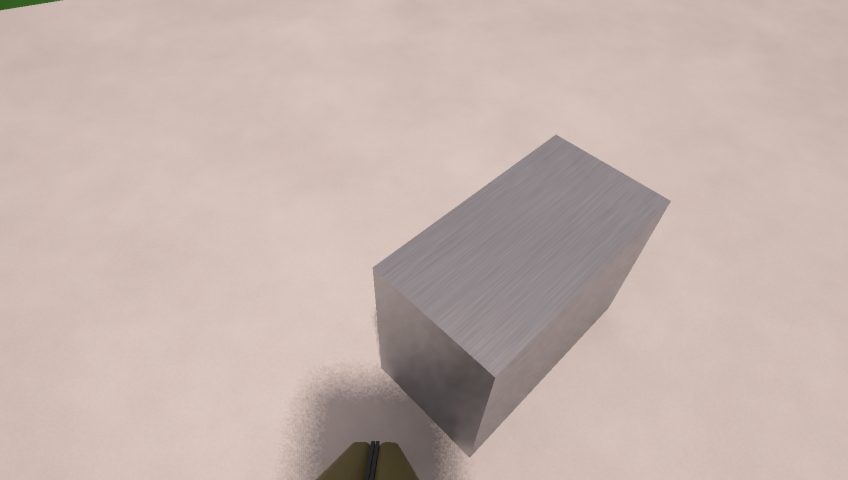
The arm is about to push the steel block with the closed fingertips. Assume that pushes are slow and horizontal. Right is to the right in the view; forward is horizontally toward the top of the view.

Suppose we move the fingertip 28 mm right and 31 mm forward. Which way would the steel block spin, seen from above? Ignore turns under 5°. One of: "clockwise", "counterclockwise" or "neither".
neither

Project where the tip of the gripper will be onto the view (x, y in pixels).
[466, 362]

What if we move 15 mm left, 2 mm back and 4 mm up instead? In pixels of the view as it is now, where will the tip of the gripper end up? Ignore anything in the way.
[318, 466]
